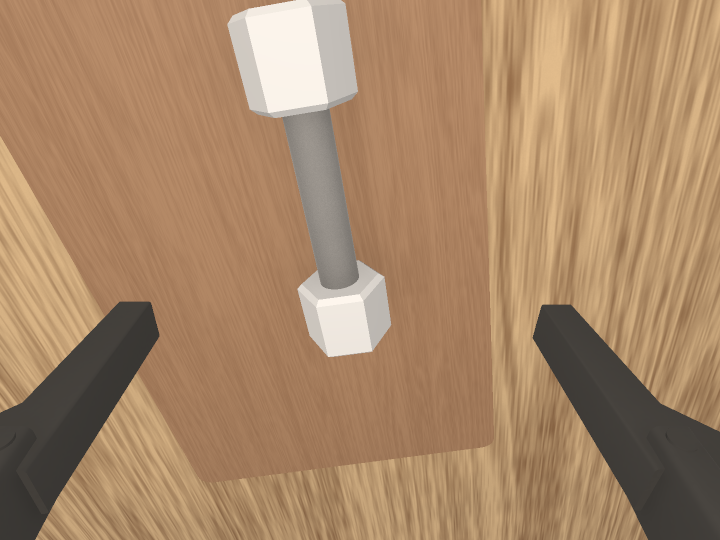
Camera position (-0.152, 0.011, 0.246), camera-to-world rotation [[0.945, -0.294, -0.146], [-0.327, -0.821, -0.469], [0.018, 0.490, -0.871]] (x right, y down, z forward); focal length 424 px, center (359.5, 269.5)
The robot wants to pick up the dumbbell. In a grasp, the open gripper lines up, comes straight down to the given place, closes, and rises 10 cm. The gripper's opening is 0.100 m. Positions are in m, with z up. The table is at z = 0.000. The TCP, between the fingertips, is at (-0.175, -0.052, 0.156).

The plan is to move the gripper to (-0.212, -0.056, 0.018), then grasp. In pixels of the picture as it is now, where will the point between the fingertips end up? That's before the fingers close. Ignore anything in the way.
(289, 199)

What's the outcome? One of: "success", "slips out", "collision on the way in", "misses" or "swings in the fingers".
success

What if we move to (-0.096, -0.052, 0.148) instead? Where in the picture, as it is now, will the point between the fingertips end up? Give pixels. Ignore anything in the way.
(641, 215)

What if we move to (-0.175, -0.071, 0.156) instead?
(371, 373)

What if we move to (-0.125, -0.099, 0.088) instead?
(493, 279)

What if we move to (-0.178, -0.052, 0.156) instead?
(335, 324)
